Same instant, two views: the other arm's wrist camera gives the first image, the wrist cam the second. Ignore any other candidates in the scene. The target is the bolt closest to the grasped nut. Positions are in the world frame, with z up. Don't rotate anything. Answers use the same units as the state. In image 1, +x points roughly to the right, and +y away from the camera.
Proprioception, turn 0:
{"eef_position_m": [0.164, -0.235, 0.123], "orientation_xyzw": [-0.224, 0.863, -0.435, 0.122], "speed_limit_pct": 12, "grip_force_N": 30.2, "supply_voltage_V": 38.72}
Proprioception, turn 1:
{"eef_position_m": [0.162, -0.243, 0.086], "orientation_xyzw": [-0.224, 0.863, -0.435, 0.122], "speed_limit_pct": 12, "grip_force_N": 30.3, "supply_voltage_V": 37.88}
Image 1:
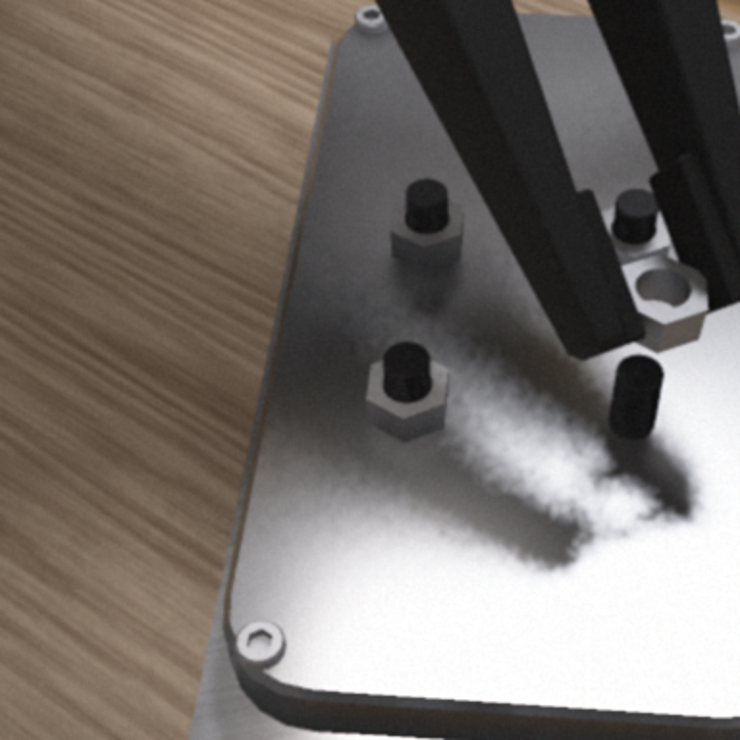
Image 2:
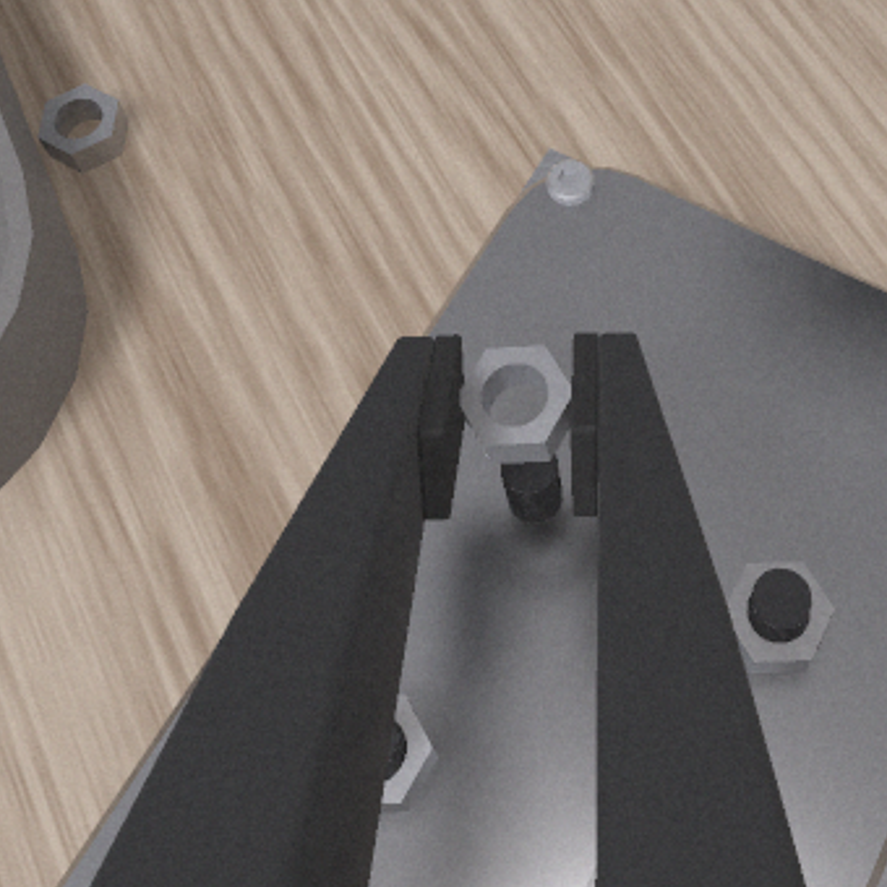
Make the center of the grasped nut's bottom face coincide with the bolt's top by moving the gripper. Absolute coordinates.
[0.161, -0.242, 0.076]
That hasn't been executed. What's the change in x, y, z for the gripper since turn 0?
[-0.002, -0.008, -0.037]
